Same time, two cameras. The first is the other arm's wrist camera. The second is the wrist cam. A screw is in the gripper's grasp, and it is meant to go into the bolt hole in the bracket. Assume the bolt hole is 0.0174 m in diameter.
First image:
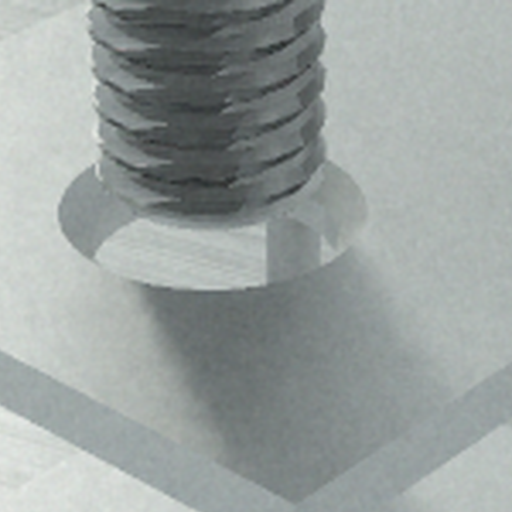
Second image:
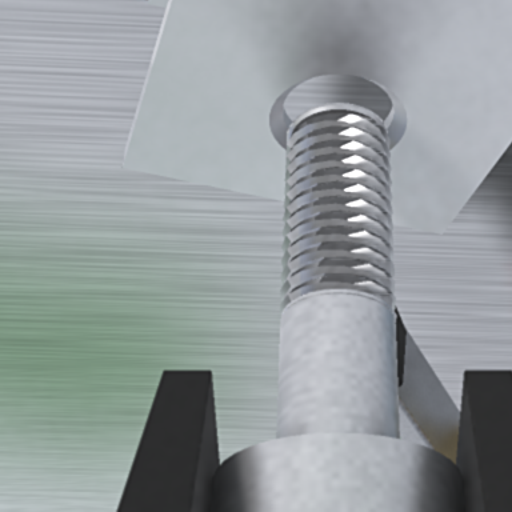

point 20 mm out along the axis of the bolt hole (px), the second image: (338, 227)
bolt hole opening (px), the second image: (338, 122)
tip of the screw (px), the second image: (338, 134)
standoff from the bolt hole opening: 2.4 mm
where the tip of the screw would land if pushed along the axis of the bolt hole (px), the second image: (338, 122)
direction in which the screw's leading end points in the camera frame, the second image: [0.00, -0.81, 0.59]
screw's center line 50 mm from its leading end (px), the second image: (337, 439)
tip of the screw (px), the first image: (211, 176)
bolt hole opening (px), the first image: (213, 208)
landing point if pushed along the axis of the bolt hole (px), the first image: (213, 208)

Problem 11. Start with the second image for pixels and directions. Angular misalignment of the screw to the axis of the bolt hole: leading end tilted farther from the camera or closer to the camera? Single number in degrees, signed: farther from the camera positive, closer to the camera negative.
0
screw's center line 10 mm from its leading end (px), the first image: (205, 33)
